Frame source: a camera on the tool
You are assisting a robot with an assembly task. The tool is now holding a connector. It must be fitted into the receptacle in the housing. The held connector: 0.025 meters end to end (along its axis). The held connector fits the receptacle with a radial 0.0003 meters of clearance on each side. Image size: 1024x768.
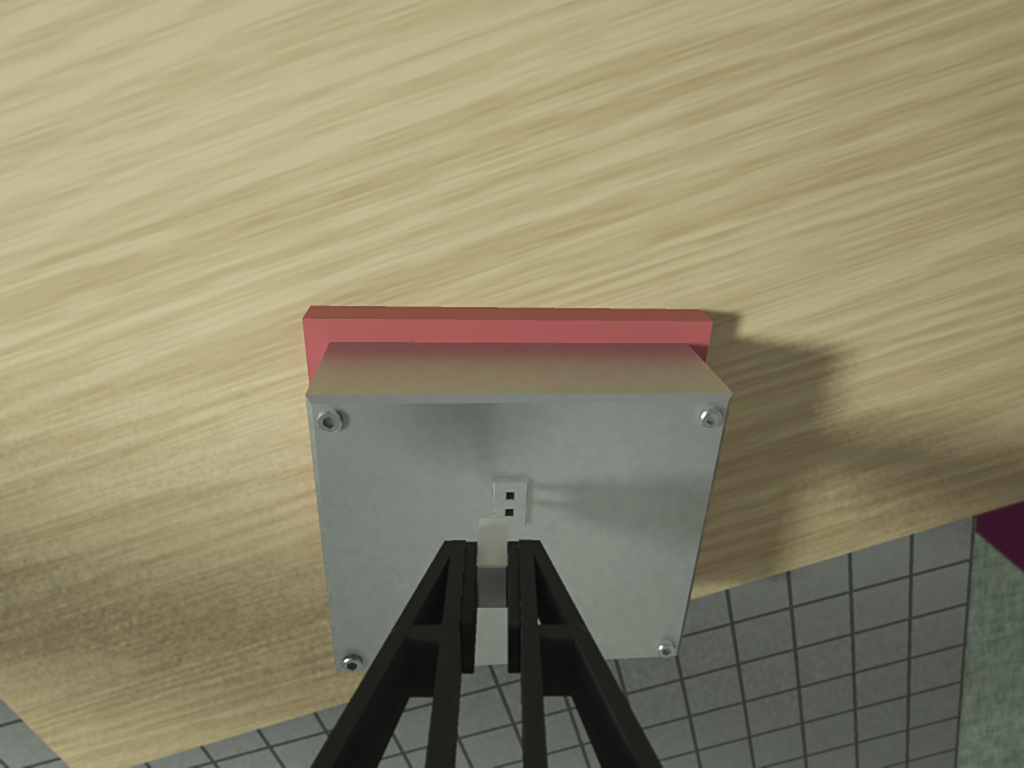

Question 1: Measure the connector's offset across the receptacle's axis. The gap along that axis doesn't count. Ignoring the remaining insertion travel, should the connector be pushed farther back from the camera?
Yes.
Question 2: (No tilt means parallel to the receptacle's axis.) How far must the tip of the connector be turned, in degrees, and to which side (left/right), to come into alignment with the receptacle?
4.5 degrees, left
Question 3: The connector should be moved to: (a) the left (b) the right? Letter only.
b
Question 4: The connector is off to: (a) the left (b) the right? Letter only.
a
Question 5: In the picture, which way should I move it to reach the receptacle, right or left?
right
